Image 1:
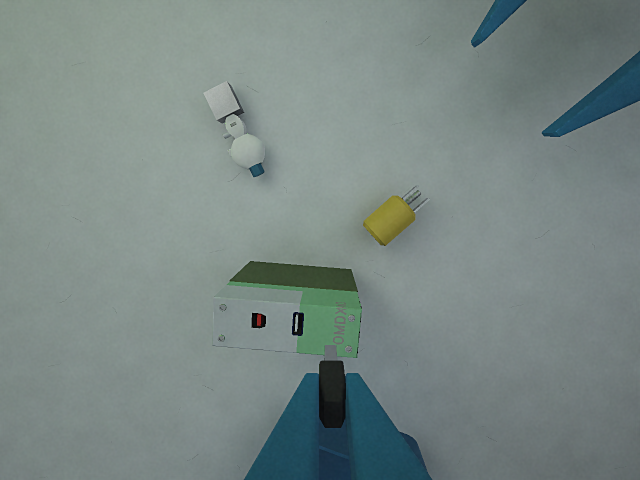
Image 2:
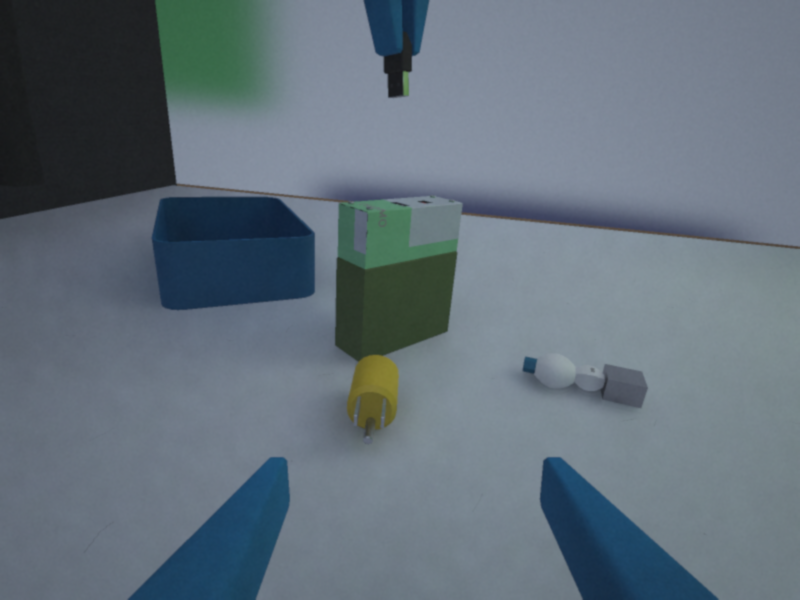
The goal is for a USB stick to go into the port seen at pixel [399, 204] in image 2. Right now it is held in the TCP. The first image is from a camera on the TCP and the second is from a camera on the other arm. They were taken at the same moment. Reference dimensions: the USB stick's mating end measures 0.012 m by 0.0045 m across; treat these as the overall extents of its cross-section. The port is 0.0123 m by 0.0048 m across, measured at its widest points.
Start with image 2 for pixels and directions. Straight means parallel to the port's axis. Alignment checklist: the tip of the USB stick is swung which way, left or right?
right
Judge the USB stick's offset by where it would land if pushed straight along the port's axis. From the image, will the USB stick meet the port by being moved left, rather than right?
No
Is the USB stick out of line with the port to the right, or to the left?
left
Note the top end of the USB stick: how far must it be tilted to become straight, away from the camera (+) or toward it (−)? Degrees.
-3°
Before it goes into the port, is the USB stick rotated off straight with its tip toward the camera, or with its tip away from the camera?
It's rotated with its tip toward the camera.
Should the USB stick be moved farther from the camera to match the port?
Yes
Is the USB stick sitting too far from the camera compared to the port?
No
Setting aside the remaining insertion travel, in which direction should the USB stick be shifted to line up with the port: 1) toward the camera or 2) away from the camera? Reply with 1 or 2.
2
